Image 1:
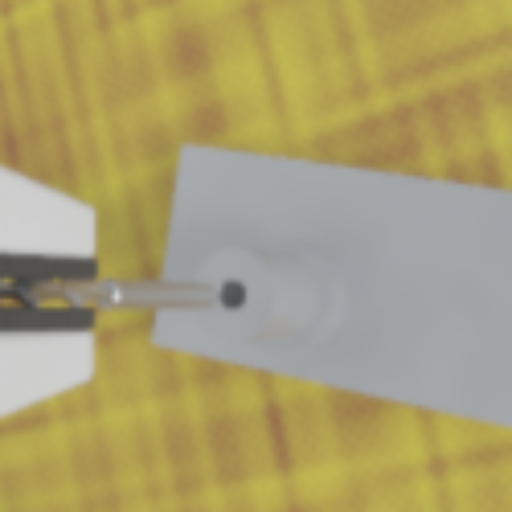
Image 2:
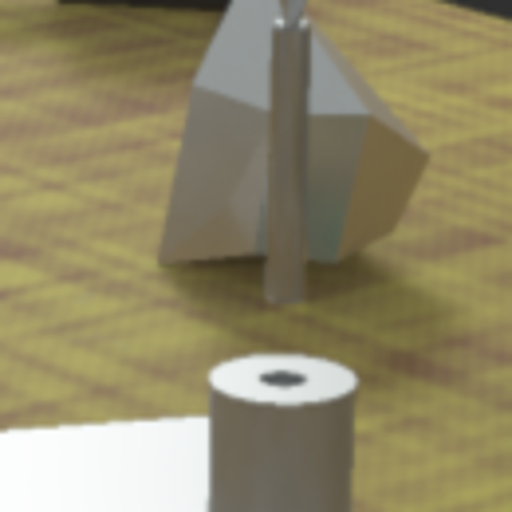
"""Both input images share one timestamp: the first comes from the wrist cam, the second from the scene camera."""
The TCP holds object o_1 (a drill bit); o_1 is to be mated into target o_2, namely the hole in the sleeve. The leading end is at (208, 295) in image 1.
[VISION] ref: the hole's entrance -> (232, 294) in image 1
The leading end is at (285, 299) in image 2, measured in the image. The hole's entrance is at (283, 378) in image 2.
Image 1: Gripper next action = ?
It's lined up and straight, so guide it straight in.
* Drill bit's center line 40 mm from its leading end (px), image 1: (27, 292)
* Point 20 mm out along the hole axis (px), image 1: (158, 294)
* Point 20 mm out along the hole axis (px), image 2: (288, 160)
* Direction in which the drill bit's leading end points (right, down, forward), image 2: [-0.04, 0.94, 0.33]
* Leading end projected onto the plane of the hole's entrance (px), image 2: (283, 378)
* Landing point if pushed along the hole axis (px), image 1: (233, 296)
